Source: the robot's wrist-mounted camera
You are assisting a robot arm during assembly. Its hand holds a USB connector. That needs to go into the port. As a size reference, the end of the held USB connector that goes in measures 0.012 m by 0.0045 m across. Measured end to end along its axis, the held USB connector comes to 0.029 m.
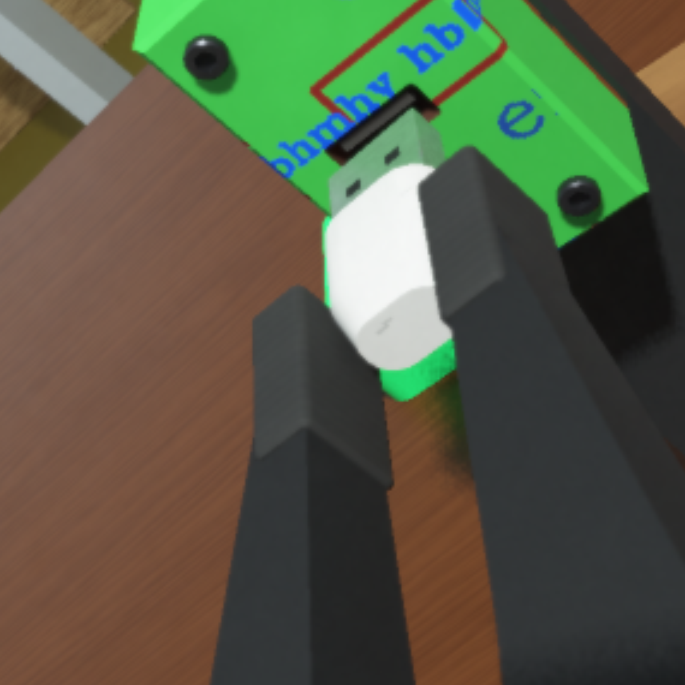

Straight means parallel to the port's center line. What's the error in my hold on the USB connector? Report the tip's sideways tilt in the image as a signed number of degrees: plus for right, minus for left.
-4°
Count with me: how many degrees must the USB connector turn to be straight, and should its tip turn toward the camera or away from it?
3 degrees, toward the camera.
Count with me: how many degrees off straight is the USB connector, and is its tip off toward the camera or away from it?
3 degrees, away from the camera.
